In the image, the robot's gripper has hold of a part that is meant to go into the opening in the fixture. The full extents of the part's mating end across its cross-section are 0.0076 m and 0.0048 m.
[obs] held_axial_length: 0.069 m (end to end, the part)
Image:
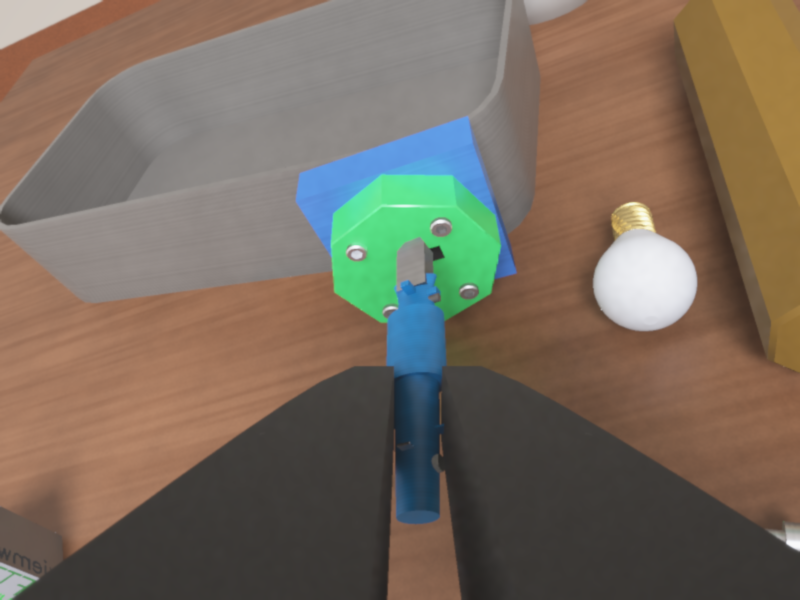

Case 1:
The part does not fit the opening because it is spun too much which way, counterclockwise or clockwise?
counterclockwise
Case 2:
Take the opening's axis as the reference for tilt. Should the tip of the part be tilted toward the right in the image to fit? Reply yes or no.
no
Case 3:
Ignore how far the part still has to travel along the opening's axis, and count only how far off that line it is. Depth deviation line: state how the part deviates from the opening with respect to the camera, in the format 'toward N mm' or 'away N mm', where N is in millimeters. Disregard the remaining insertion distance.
toward 21.5 mm
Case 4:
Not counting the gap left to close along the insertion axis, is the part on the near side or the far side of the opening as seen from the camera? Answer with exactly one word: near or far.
near
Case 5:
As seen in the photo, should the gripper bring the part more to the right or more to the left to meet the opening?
It should bring it more to the right.
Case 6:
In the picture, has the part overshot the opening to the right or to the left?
It has overshot to the left.
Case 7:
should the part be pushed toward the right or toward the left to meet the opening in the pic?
toward the right
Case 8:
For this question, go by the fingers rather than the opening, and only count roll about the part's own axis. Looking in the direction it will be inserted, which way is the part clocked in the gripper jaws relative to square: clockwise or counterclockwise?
Counterclockwise
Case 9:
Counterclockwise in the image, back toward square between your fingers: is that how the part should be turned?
No
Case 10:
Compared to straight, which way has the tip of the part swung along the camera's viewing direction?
Toward the camera
